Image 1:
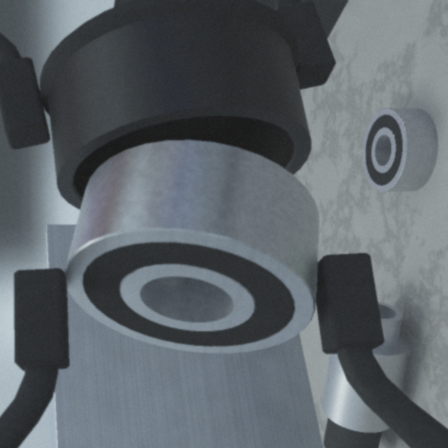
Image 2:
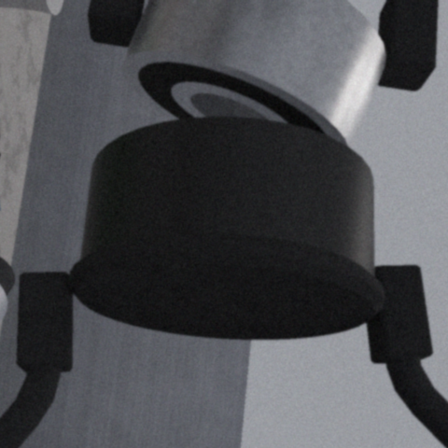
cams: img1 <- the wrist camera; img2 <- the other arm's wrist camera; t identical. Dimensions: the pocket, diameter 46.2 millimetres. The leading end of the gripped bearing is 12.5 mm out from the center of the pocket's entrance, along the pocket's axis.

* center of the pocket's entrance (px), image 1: [183, 173]
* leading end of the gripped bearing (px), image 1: [199, 219]
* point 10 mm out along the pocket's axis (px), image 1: [190, 217]
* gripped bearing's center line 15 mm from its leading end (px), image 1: [188, 285]
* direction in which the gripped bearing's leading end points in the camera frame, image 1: [0.17, -0.85, 0.49]
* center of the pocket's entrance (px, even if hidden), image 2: [229, 187]
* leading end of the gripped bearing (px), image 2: [232, 115]
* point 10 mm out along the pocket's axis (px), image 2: [232, 141]
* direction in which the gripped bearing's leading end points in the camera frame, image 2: [-0.38, 0.92, -0.06]
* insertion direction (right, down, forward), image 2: [-0.08, 0.95, -0.30]
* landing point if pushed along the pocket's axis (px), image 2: [229, 175]
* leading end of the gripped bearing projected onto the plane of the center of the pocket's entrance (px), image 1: [189, 161]

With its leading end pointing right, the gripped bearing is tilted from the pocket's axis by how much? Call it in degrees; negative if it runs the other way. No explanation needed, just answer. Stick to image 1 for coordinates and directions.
+15

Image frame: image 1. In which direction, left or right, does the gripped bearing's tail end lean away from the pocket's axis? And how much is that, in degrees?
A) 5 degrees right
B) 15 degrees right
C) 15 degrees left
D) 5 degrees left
C

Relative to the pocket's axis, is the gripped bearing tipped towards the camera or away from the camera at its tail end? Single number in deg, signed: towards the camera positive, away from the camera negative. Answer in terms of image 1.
+16

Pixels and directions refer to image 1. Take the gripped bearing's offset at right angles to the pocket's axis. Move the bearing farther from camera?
Yes

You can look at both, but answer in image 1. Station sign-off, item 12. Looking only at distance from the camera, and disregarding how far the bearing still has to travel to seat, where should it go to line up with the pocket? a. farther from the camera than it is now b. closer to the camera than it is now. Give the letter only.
a
